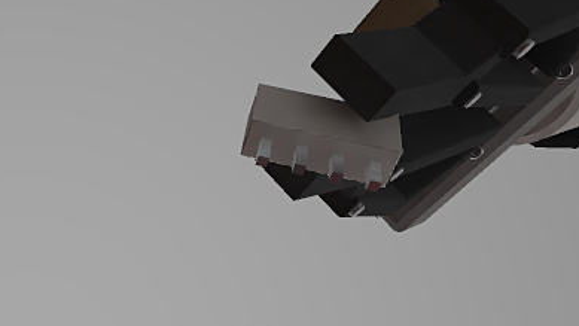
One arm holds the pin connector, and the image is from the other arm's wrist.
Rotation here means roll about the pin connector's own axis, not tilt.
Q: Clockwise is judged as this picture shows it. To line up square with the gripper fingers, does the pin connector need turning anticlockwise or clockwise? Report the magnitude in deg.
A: 20° clockwise
